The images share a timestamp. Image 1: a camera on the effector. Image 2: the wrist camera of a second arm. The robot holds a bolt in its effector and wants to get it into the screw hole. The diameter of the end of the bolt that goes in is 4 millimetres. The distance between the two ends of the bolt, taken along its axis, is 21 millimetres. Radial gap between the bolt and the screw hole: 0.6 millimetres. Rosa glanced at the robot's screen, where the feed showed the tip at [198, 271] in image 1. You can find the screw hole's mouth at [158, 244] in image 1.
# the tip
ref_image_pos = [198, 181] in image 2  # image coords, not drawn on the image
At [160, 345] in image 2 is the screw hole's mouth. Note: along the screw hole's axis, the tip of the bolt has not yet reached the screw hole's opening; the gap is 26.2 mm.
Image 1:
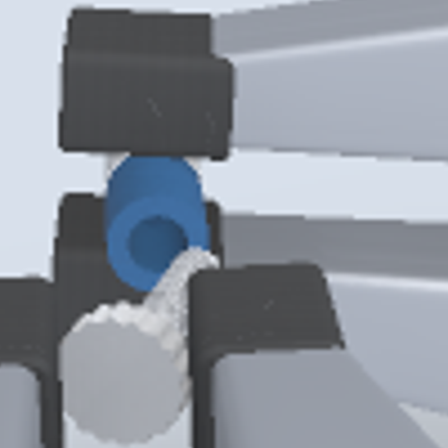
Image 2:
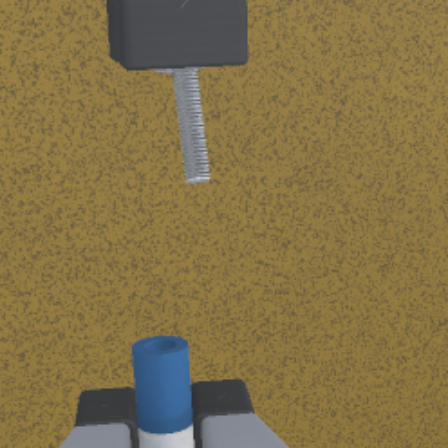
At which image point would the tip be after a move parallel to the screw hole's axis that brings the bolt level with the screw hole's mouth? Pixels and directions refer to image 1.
[185, 165]
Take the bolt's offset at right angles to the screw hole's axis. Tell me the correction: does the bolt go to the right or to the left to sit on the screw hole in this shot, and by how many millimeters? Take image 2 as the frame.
To the left, 7.4 millimeters
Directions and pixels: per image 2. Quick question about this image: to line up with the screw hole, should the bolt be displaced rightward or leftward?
It should be displaced leftward.
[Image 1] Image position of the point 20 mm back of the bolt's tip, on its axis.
[119, 379]
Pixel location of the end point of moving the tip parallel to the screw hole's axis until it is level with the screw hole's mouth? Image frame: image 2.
[206, 346]
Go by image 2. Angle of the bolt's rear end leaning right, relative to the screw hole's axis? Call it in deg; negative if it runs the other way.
-4
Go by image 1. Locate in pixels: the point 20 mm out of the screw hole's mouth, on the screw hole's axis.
[164, 330]
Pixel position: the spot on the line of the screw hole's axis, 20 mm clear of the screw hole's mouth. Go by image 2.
[151, 221]
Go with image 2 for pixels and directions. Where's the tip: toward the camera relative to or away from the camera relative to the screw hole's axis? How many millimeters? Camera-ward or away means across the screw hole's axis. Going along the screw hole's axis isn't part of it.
Toward, 1.8 mm
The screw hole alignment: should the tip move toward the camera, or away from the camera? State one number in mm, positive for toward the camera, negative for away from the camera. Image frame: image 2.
-1.8
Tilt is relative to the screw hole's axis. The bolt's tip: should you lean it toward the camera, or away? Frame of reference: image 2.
away
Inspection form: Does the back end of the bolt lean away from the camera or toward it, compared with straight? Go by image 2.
The back end leans 18° away from the camera.
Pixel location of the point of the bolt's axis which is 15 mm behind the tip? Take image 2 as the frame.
[185, 82]
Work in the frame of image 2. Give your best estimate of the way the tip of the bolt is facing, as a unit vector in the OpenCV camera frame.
[0.12, 0.99, -0.02]
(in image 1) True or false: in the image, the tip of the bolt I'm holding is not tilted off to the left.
True
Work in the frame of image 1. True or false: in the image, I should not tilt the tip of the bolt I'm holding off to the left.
False
